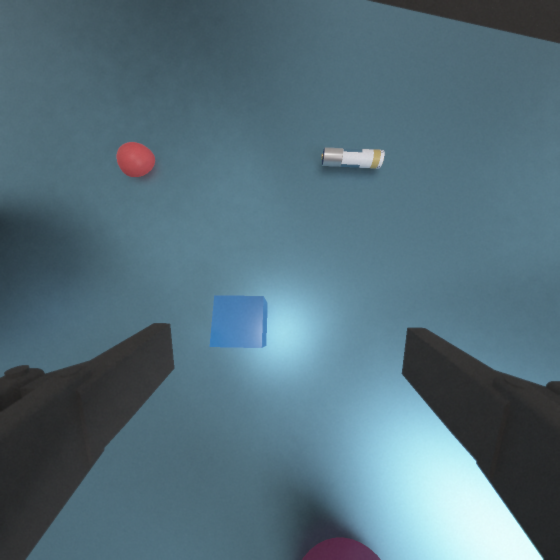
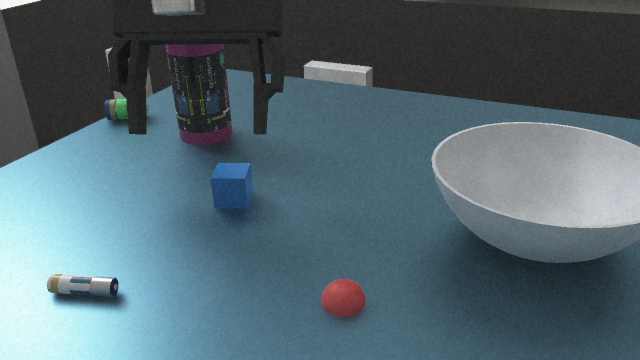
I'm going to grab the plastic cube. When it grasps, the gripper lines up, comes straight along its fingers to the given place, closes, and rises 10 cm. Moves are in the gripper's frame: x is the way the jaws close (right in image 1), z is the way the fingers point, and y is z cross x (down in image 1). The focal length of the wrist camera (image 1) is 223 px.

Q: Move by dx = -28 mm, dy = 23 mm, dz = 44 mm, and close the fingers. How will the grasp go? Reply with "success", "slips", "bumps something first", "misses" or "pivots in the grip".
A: success
